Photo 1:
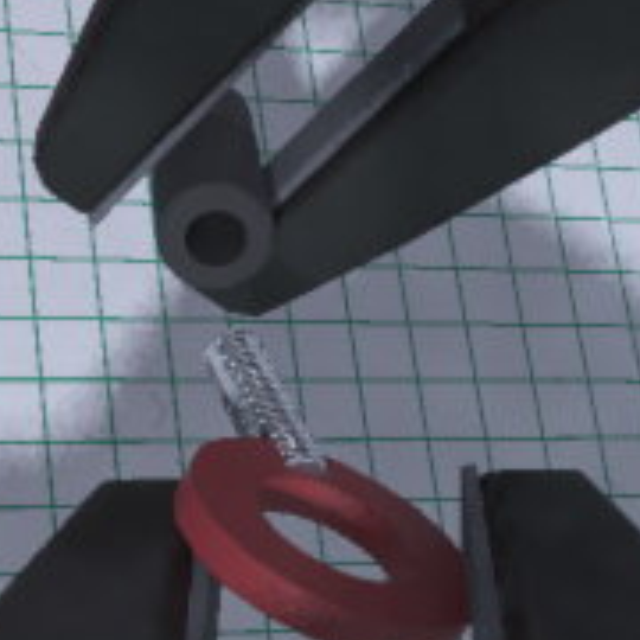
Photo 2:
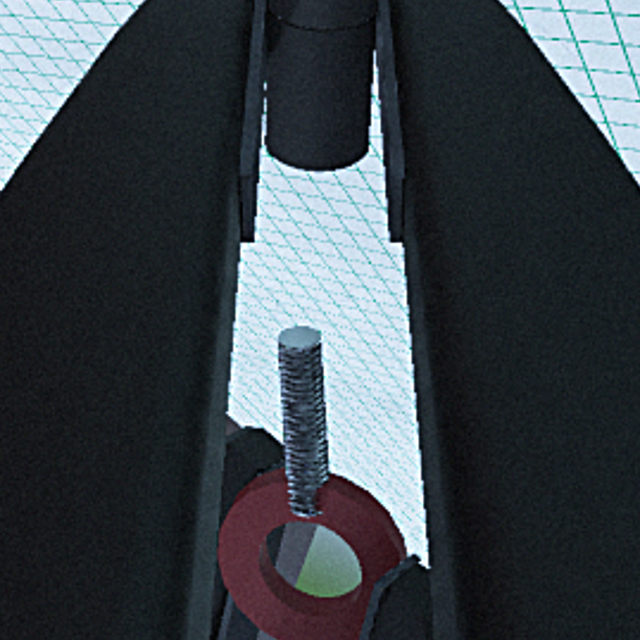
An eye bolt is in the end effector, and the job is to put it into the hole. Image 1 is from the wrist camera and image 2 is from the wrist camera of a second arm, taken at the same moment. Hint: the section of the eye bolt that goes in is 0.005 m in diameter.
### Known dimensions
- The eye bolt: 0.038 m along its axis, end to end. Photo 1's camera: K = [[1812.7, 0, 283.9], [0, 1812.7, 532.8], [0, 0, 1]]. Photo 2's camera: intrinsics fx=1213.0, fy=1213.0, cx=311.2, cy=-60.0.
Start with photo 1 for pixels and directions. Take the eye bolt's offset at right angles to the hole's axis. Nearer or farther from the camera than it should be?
nearer

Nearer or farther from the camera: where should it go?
farther

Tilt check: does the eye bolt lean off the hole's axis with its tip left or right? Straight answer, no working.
Left

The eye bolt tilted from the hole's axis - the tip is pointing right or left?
Left

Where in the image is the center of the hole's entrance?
(216, 239)

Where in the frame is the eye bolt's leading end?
(233, 354)

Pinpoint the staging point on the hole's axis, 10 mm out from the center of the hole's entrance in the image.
(224, 294)

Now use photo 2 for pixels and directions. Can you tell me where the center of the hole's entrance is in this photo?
(316, 147)

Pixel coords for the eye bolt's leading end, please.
(299, 336)

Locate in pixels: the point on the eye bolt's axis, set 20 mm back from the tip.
(309, 501)

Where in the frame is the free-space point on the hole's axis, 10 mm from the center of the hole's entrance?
(313, 231)

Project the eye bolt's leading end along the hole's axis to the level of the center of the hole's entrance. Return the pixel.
(306, 152)

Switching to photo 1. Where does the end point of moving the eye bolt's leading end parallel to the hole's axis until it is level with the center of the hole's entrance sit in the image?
(214, 223)

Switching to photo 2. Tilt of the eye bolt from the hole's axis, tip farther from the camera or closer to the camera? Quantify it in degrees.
8° farther

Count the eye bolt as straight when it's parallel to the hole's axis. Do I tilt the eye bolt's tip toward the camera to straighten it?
Yes.
